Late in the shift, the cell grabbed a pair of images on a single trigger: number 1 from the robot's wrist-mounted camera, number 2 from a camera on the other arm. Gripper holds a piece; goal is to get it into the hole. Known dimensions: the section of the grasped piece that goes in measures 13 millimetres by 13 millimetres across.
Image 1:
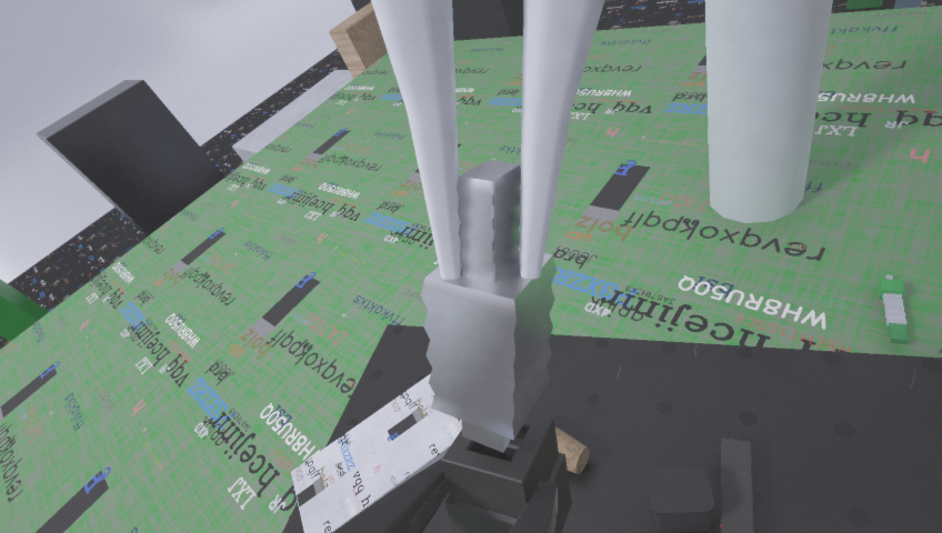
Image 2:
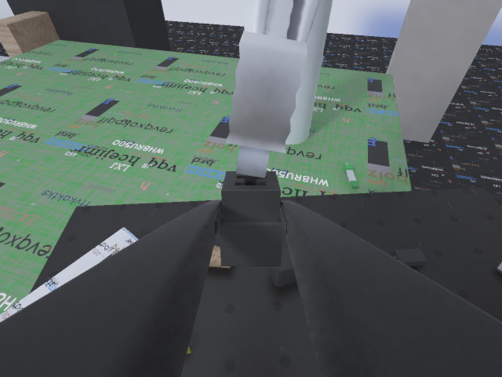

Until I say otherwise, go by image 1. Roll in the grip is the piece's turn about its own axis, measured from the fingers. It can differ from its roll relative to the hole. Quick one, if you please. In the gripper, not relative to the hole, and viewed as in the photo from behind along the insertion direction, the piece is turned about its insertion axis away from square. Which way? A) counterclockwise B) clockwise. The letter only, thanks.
B

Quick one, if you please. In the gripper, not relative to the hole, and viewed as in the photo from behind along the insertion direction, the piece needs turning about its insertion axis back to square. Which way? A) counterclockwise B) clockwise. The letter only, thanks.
A

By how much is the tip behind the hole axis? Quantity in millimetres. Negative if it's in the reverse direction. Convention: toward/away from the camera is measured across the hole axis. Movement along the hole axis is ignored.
-2

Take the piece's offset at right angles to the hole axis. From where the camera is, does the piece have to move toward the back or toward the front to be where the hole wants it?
back

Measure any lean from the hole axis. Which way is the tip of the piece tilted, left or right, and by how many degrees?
Left, 8 degrees

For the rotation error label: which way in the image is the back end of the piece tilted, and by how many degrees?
Right, 8°

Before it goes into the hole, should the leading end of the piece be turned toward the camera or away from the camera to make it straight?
toward
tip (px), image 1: (492, 429)
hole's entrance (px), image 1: (498, 437)
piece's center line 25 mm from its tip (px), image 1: (492, 361)
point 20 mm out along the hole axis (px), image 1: (487, 383)
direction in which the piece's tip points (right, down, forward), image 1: [0.03, 0.89, 0.46]
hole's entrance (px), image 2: (251, 179)
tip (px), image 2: (250, 171)
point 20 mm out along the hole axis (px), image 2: (251, 137)
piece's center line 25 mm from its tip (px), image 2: (260, 116)
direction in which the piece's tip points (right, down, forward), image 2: [-0.17, 0.92, 0.37]
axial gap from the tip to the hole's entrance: 5 mm
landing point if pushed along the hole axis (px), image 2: (250, 181)
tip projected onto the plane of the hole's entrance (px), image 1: (495, 441)
